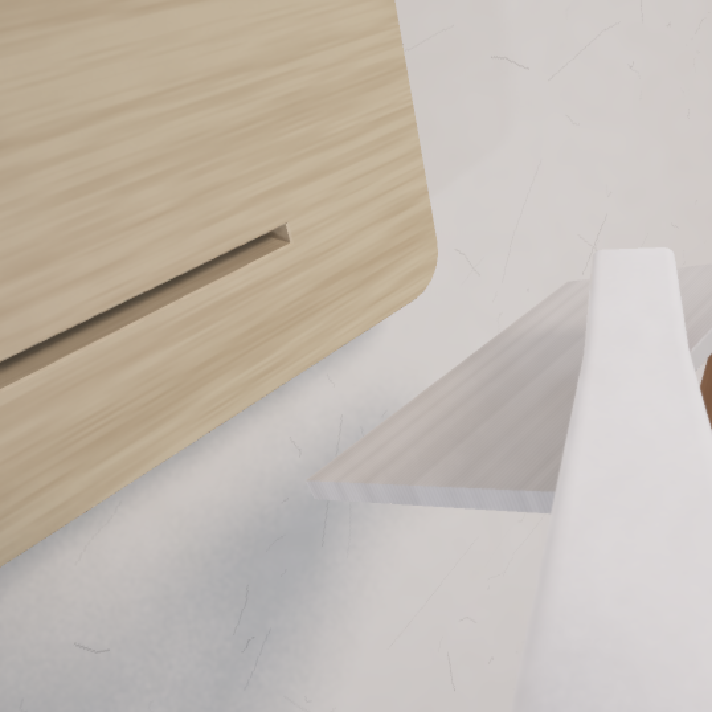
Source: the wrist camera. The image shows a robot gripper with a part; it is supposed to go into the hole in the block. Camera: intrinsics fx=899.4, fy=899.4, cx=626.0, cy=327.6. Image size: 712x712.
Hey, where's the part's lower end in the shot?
(461, 372)

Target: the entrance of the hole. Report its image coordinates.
(127, 314)

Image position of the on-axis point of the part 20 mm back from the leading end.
(568, 366)

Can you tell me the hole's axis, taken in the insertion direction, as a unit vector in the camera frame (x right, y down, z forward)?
[-0.86, -0.23, 0.46]

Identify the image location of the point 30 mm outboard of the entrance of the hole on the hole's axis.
(264, 365)

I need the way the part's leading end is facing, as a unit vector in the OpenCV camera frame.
[-0.82, 0.07, 0.56]

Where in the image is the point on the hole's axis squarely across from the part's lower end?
(337, 392)

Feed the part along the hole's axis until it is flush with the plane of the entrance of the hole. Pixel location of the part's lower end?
(263, 307)

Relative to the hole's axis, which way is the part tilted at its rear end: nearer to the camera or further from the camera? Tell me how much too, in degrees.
11 degrees nearer

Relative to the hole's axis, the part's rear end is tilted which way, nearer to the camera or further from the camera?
nearer

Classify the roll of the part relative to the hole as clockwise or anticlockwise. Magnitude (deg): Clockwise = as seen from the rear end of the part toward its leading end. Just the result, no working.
2 degrees clockwise

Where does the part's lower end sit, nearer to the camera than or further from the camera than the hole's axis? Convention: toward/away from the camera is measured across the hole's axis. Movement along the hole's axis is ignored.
further

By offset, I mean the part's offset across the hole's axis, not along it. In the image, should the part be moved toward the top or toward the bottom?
Bottom

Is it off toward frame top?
Yes

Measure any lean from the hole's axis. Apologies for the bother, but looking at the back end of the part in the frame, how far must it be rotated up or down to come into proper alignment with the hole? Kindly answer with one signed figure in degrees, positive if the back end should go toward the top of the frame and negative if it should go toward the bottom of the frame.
-15°

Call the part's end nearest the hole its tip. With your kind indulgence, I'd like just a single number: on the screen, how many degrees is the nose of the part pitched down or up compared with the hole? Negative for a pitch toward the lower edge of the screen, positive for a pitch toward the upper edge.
-15°

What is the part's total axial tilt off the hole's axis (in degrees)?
18
